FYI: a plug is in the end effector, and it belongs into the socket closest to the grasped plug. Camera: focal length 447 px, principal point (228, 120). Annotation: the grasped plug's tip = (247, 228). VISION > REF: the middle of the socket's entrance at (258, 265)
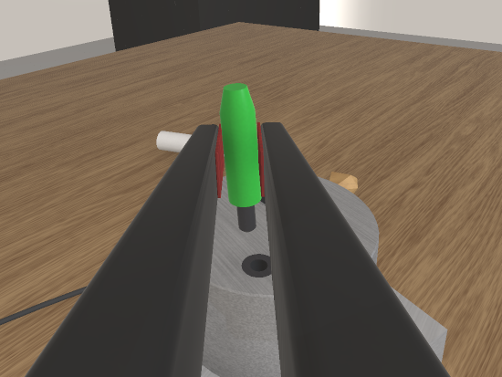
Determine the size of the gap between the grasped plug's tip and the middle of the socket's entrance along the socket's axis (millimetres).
14.5 mm
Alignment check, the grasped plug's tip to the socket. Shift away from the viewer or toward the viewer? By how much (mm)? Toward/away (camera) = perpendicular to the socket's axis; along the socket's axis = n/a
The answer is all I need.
away, 0.2 mm
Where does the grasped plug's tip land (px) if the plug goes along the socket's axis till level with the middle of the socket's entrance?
(249, 265)
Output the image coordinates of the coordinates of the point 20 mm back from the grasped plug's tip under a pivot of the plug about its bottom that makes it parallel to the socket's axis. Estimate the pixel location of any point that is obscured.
(245, 171)
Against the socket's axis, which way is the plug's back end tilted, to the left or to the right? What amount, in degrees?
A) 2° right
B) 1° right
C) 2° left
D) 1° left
C
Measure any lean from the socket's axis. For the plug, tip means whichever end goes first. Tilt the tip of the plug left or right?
Left
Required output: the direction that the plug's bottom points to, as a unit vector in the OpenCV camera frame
[0.09, 0.92, 0.37]
